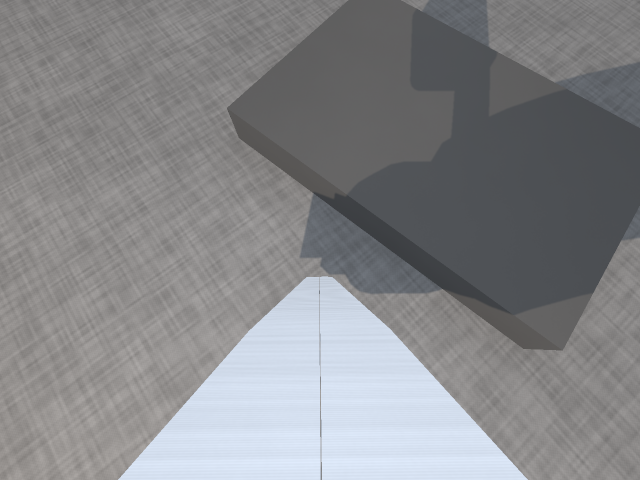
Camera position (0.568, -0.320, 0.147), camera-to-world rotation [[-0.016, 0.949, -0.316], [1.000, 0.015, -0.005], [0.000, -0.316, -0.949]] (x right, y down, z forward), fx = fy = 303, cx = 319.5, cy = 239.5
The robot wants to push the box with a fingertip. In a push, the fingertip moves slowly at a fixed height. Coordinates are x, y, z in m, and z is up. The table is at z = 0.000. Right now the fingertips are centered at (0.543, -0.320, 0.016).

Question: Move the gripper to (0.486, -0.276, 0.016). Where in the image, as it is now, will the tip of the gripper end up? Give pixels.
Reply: (411, 168)

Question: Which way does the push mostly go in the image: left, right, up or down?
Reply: up

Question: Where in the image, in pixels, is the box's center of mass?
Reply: (435, 141)

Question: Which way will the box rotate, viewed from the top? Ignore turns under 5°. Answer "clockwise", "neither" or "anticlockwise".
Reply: neither

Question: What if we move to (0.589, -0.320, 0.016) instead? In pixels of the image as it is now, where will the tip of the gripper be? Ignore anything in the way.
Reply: (317, 395)
